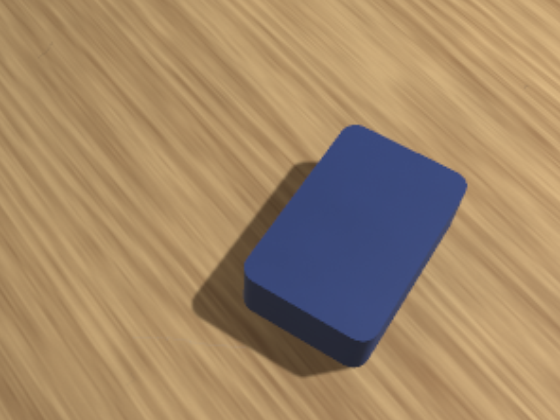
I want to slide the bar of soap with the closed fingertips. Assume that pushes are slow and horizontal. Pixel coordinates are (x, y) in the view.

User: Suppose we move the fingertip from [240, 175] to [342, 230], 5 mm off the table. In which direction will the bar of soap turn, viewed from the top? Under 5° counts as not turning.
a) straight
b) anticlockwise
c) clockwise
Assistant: c
